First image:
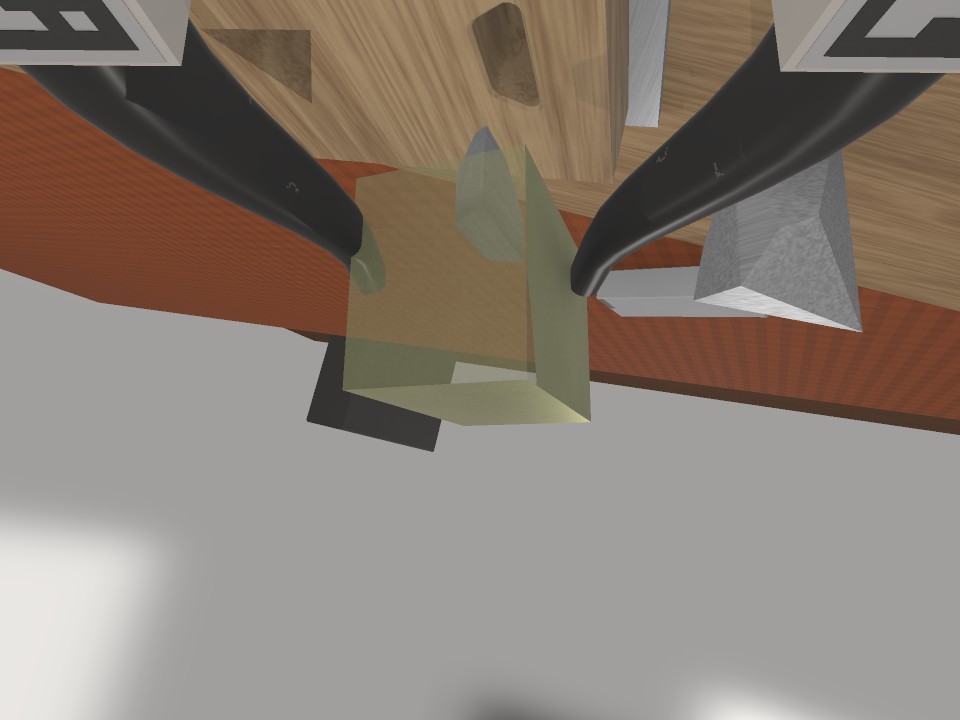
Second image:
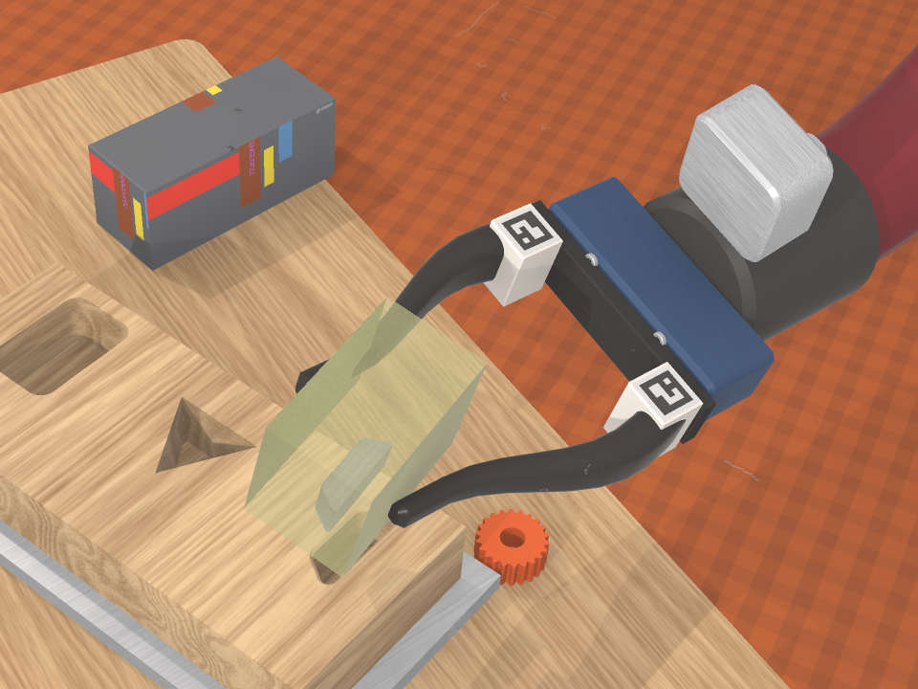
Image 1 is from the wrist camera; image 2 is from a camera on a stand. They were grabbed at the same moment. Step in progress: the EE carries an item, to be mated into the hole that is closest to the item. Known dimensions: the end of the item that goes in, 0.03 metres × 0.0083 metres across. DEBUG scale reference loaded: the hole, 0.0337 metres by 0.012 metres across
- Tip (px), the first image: [489, 144]
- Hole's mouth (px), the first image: [505, 63]
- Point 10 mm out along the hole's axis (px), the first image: [496, 101]
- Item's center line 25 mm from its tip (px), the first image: [488, 242]
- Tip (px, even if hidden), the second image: [337, 512]
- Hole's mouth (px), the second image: [350, 540]
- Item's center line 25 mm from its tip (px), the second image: [353, 468]
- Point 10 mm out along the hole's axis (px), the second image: [351, 520]
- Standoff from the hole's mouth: 1.80 cm
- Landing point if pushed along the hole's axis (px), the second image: [336, 549]
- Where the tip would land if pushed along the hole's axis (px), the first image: [505, 78]
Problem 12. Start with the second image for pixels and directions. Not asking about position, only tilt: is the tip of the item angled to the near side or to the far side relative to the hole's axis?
Far side
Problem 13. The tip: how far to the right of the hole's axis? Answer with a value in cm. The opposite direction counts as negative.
-0.41
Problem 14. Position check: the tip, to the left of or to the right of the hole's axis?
Left
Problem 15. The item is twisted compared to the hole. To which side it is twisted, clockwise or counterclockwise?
Counterclockwise
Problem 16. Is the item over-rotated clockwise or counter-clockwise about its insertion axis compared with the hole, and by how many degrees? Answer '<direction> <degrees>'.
counter-clockwise 7
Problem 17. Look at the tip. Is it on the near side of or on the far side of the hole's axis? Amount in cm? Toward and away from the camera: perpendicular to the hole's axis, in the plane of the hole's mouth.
0.35 cm to the near side
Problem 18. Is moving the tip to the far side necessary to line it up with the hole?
Yes
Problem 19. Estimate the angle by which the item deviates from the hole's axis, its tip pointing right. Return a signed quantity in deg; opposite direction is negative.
-10
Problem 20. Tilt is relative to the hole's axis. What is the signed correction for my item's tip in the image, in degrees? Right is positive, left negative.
10°
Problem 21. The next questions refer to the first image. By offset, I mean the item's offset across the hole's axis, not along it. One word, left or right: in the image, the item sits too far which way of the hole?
right
